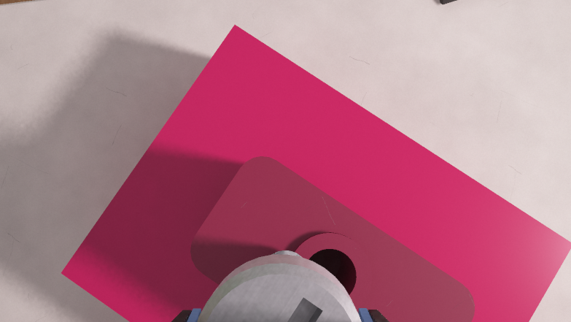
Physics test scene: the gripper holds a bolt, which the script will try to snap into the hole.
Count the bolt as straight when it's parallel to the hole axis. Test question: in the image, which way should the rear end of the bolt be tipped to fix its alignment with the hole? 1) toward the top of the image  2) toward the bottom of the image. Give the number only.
1

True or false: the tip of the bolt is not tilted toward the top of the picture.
False

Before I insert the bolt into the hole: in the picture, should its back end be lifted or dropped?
Lifted

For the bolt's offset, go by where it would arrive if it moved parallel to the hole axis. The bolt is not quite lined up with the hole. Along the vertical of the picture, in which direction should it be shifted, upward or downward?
Downward

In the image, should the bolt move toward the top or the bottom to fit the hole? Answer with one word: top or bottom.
bottom

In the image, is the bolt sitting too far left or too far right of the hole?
Left
